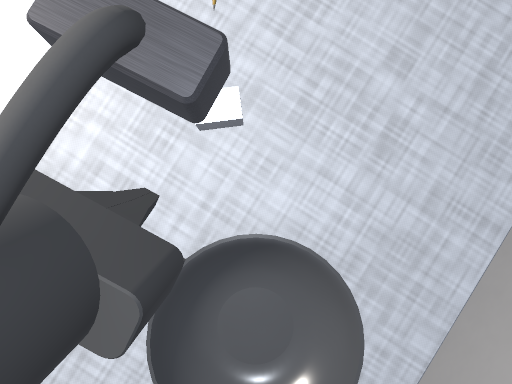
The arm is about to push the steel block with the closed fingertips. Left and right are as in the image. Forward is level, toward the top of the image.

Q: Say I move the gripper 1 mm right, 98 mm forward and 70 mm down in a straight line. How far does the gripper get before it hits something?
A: All the way
